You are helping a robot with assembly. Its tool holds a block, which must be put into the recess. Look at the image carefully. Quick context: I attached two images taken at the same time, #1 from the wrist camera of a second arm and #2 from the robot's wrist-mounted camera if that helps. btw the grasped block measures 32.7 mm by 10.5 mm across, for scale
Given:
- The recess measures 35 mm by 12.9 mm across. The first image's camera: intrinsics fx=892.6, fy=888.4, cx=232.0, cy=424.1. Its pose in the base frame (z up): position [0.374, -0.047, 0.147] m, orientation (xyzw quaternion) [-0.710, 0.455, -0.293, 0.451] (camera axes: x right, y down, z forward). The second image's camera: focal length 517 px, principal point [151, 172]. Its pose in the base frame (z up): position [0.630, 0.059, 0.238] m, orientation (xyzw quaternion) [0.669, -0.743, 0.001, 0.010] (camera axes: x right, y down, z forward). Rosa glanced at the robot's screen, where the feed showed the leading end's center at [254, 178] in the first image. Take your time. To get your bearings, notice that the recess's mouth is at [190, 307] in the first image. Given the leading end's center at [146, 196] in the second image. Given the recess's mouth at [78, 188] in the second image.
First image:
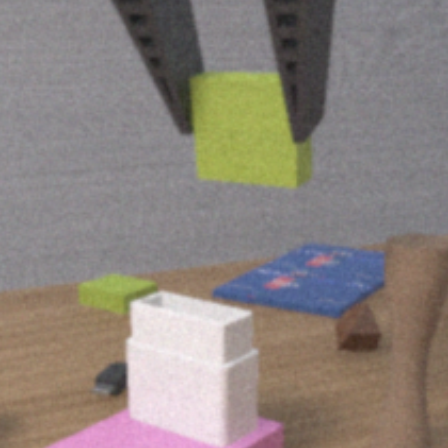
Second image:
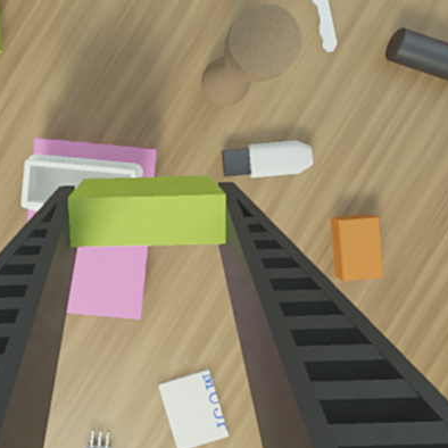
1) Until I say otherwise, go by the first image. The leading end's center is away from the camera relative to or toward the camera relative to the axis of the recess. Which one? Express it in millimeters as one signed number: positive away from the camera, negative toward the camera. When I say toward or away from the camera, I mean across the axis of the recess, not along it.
-12

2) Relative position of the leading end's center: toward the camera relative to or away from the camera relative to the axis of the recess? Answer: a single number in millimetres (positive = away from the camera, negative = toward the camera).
-12

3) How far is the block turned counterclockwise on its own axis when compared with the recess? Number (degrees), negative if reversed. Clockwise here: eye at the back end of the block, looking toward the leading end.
7

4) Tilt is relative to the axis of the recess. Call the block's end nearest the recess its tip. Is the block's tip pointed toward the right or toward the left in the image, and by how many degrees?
Toward the right, 4°

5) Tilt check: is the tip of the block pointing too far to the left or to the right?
right

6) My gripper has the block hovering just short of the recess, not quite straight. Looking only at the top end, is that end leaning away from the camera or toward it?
Toward the camera.

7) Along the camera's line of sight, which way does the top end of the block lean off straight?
Toward the camera
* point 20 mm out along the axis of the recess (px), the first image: [189, 247]
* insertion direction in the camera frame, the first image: [-0.01, 0.91, 0.42]
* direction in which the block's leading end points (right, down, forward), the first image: [0.06, 0.86, 0.51]
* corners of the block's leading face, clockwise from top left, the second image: [84, 178], [208, 175], [208, 214], [85, 217]
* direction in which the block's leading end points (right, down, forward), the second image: [-0.01, -0.13, 0.99]
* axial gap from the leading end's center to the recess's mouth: 43 mm
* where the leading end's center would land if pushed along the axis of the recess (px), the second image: [146, 189]
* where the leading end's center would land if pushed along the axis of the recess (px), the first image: [252, 319]

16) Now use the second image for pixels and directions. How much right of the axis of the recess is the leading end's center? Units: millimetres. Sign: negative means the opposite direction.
23
